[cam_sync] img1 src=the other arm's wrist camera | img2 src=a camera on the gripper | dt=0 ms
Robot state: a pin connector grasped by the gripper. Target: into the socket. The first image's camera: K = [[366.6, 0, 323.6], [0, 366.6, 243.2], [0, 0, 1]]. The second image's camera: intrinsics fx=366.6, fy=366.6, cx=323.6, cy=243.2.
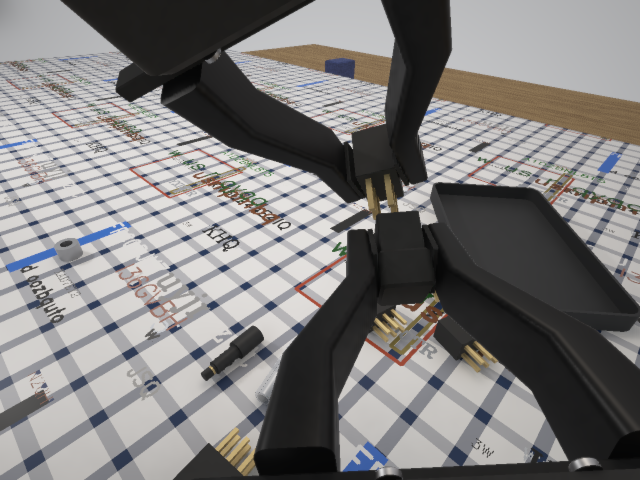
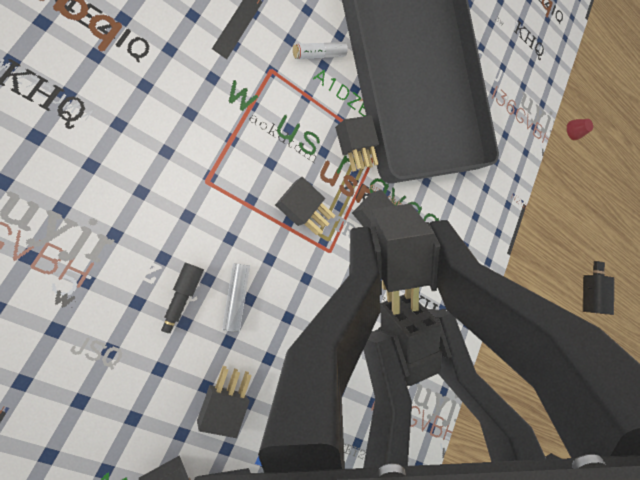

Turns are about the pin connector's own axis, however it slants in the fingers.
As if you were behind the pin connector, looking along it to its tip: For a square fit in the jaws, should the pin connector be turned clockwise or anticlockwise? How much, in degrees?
8 degrees clockwise
